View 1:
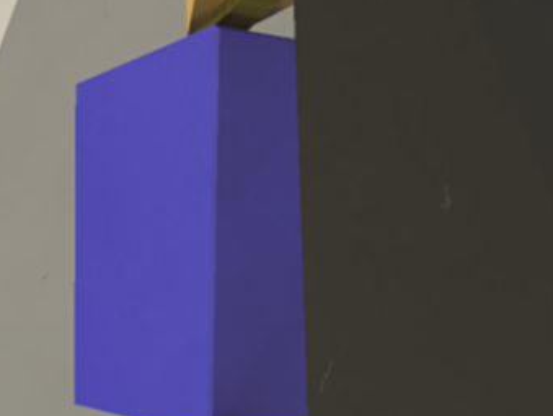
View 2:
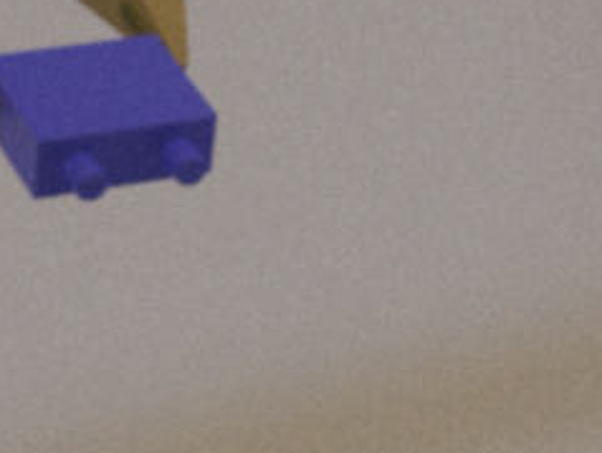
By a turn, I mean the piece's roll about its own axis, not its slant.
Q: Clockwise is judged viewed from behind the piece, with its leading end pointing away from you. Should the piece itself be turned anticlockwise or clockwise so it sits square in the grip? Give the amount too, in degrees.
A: clockwise, 1°
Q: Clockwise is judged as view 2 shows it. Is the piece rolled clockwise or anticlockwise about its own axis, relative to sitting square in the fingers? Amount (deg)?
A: clockwise, 1°
